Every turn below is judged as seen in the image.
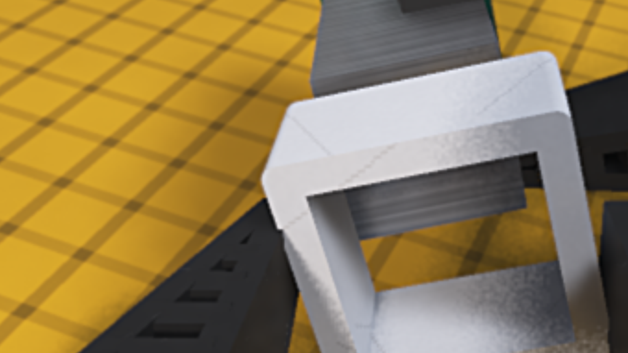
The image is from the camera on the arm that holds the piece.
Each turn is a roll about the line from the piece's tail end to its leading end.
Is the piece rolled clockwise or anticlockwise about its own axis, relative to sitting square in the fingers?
Anticlockwise
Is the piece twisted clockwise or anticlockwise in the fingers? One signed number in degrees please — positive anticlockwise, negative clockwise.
13
